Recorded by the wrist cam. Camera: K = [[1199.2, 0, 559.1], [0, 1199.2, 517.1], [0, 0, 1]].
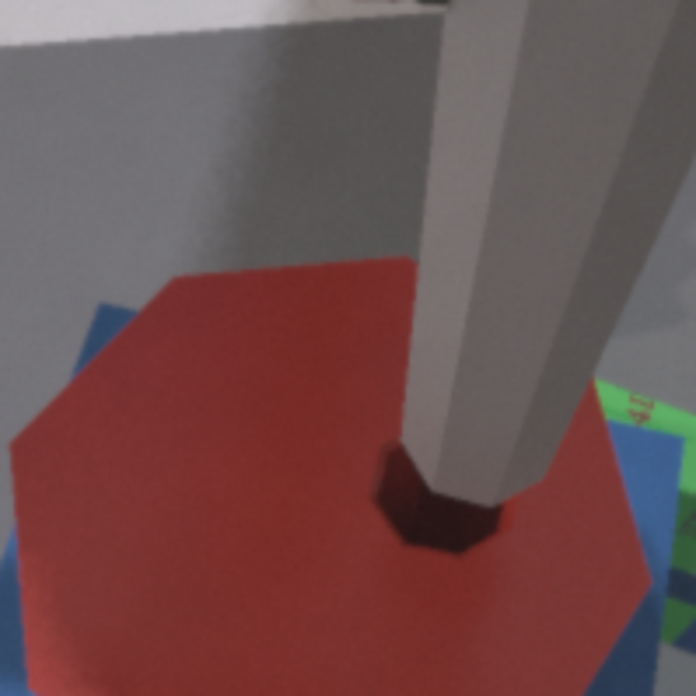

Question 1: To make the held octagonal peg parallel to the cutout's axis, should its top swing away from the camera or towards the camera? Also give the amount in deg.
Away, 7 deg

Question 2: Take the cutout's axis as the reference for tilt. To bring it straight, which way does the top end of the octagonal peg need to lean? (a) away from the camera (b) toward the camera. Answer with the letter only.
a

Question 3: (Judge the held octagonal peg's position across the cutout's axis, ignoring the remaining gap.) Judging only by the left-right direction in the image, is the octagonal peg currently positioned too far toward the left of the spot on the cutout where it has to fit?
No

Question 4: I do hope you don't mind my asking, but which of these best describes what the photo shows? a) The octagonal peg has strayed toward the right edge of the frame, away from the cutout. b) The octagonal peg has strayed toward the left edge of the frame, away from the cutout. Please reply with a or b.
a

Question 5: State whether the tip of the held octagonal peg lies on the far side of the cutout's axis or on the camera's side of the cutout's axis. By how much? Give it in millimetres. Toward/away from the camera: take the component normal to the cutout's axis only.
Camera's side, 2 mm

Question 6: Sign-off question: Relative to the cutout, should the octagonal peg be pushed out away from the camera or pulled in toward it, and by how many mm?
Out away from the camera, 2 mm

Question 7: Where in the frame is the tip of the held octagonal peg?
[479, 432]

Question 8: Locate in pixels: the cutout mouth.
[446, 487]

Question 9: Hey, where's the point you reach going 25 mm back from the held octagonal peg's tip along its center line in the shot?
[509, 326]

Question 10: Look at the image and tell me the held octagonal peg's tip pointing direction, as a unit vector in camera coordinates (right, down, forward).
[-0.16, 0.28, 0.95]

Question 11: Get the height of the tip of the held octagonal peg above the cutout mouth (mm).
19 mm

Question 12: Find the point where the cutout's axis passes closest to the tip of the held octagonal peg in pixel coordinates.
[465, 409]

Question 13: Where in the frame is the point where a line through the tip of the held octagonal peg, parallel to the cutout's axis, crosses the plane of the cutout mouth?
[458, 507]

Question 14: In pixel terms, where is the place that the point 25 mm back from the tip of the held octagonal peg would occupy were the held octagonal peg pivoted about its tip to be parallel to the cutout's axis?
[518, 295]
